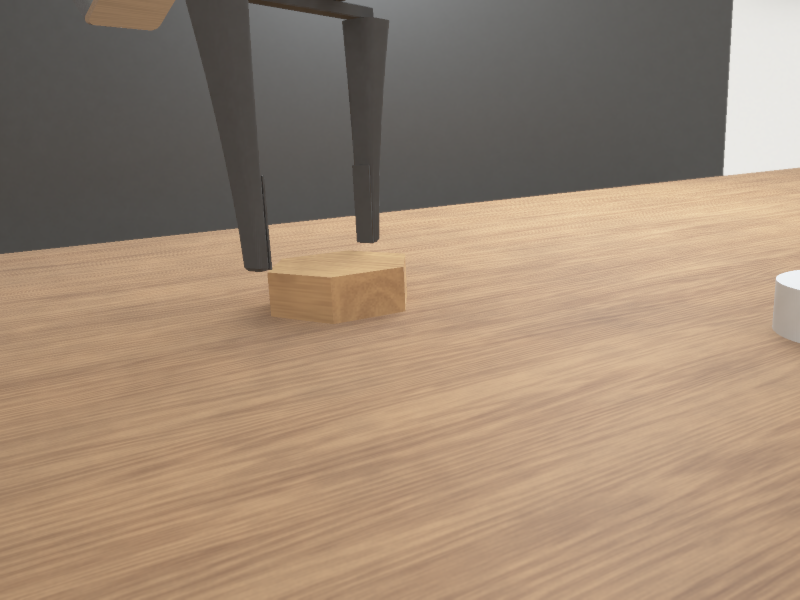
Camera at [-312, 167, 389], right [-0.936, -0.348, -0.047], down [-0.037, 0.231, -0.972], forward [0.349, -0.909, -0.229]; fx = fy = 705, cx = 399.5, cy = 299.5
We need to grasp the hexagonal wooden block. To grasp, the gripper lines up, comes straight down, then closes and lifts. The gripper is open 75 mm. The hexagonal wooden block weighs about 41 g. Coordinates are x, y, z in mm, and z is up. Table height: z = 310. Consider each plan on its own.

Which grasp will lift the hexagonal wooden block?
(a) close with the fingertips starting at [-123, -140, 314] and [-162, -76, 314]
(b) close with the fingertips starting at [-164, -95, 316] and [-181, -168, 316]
(b)

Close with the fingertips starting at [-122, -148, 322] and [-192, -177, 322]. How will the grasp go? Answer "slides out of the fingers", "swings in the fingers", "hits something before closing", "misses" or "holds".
slides out of the fingers

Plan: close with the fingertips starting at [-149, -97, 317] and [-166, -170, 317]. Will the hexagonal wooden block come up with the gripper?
Yes.

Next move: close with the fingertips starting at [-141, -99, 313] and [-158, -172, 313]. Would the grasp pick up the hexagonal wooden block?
Yes.
